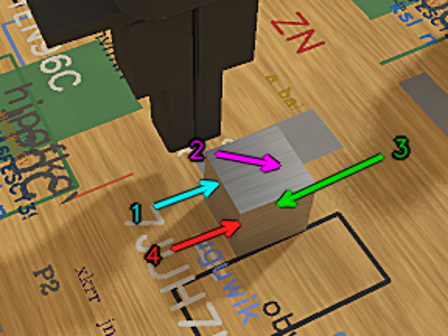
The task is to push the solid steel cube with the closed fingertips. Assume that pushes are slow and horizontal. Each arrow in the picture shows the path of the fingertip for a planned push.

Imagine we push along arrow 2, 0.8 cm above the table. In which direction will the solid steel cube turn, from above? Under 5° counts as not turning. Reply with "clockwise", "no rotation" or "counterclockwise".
clockwise
